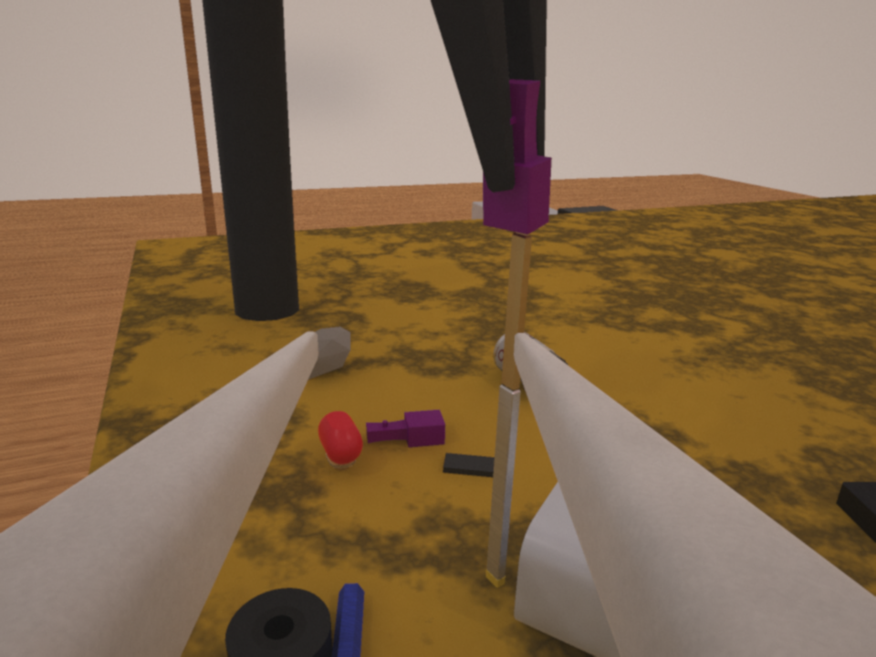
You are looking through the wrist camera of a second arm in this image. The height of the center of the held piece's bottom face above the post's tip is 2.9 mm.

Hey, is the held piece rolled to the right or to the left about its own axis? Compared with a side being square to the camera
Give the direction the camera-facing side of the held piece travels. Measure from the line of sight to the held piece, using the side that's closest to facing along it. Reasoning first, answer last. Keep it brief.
Across its leading end, its midline runs from (493, 219) to (539, 228)
Square to the camera, that would run from (489, 223) to (542, 223)
So it's rolled about 30° to the left
Final answer: Left
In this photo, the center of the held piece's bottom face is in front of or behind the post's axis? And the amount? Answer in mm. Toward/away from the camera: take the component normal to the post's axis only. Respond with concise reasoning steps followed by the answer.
Leading end at (515, 223), post at (522, 233)
Gap along the axis ≈ 2.9 mm
Pushed straight on, it lands at (515, 232)
Its miss has a component of 0.9 px away from the viewer
Scale that way ≈ 0.7 px/mm
Offset = 0.9 / 0.7 = 1.3 mm
Final answer: 1.3 mm behind
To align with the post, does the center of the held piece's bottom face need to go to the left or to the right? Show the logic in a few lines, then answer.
Leading end at (515, 223), post at (522, 233)
Gap along the axis ≈ 2.9 mm
Pushed straight on, it lands at (515, 232)
Its miss has a component of 7.1 px to the left
Scale that way ≈ 3.08 px/mm
Offset = 7.1 / 3.08 = 2.3 mm
Final answer: Right
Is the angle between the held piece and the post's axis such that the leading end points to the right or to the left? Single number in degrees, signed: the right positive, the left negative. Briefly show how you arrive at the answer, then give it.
Leading end at (515, 223)
30 mm back along its center line: (517, 129)
If it were straight, that would be at (522, 127)
The difference has a component of 4.7 px to the left
At about 3.29 px/mm, that's 4.7 / 3.29 = 1.4 mm
Its back end leans asin(1.4 / 30) = 3° that way, so its leading end points to the right
Final answer: +3
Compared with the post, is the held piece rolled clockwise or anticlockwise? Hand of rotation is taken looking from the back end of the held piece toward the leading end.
Anticlockwise
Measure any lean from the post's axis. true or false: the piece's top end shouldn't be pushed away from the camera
false
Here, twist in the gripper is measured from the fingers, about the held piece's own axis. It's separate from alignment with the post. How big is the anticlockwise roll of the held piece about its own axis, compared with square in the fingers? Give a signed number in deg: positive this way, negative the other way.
0
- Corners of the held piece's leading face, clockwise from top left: (481, 225), (504, 213), (549, 222), (528, 235)
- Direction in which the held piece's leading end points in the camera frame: [0.04, 0.87, 0.49]
